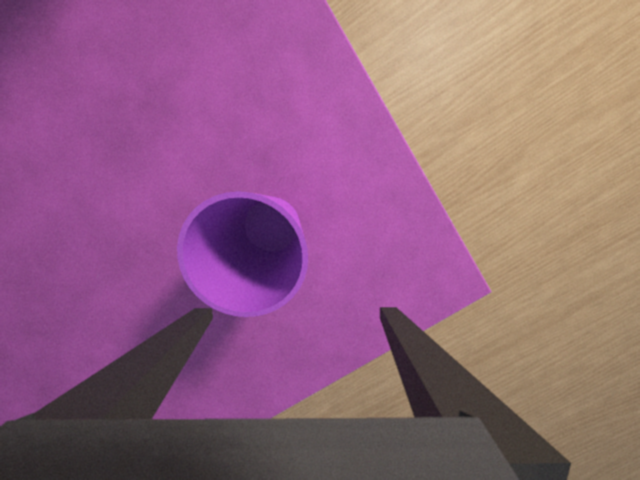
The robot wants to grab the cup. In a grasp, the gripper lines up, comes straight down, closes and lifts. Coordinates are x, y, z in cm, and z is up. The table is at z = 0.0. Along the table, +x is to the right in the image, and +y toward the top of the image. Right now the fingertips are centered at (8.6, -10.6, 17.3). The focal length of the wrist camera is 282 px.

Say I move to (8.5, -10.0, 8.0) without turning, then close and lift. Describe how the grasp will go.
It's held firmly, and lifts cleanly.
